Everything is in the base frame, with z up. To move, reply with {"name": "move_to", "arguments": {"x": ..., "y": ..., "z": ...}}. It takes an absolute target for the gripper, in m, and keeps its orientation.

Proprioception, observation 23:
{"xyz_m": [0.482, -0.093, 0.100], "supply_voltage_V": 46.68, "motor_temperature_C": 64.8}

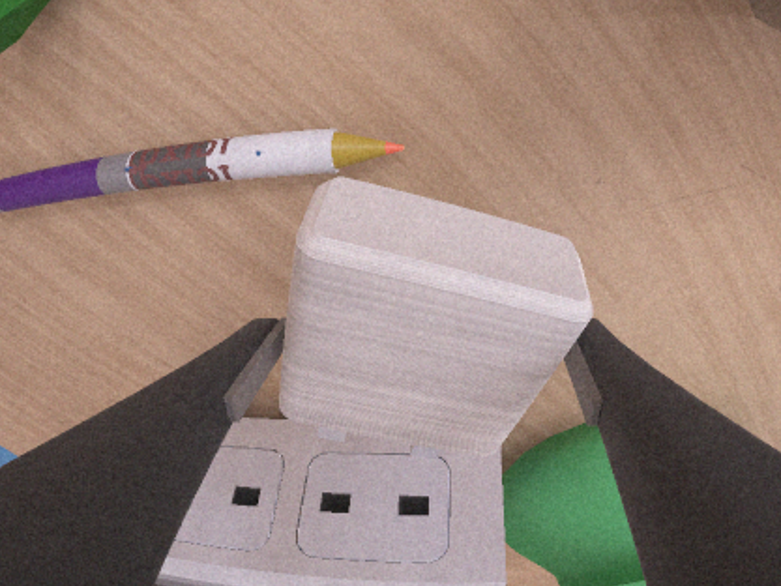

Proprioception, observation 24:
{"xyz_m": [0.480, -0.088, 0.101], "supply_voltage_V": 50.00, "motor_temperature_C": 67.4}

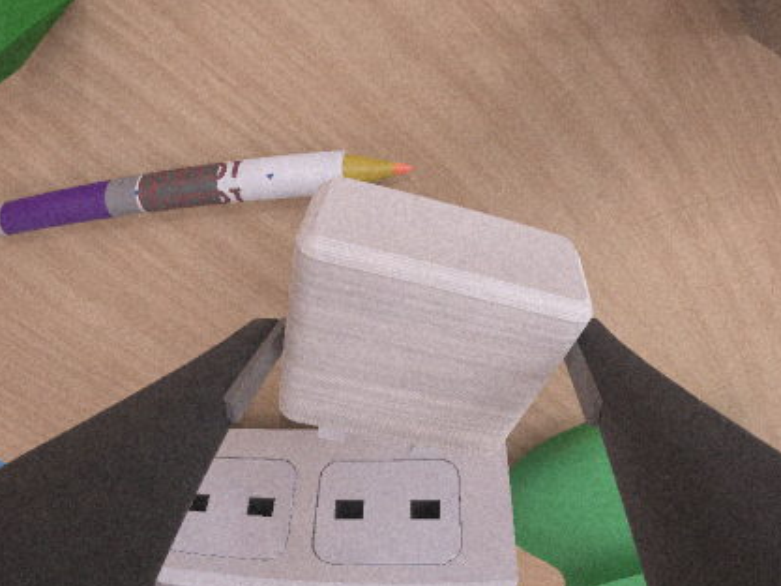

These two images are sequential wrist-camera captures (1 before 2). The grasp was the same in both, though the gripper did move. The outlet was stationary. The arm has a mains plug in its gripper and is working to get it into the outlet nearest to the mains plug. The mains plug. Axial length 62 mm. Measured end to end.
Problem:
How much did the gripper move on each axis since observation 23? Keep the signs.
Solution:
[-0.002, 0.005, 0.001]
